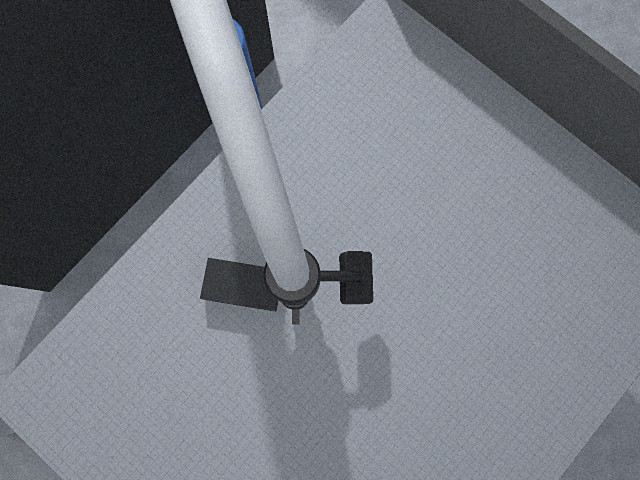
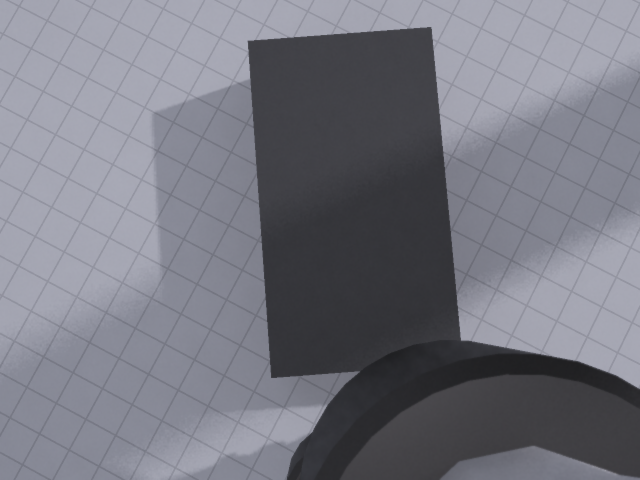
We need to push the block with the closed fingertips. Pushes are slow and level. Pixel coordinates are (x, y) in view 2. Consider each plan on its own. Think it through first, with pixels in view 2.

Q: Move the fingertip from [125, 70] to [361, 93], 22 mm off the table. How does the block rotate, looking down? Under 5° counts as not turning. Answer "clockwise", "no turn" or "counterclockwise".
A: Center of mass: [350, 206]
Looking along the push, its line passes 40 mm left of the center of mass.
Pushing on the left turns it clockwise.
Answer: clockwise

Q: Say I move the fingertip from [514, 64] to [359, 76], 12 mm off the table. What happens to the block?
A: Center of mass: [350, 206]
Looking along the push, its line passes 49 mm right of the center of mass.
Pushing on the right turns it counterclockwise.
Answer: It slides, and turns counterclockwise by about 35° (seen from above).

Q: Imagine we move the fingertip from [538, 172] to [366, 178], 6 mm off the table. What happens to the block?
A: Center of mass: [350, 206]
Looking along the push, its line passes 12 mm right of the center of mass.
Pushing on the right turns it counterclockwise.
Answer: It slides, and turns counterclockwise by about 10° (seen from above).

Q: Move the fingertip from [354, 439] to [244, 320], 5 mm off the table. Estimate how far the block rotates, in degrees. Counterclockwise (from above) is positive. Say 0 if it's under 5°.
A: Center of mass: [350, 206]
Looking along the push, its line passes 55 mm left of the center of mass.
Pushing on the left turns it clockwise.
Answer: -22
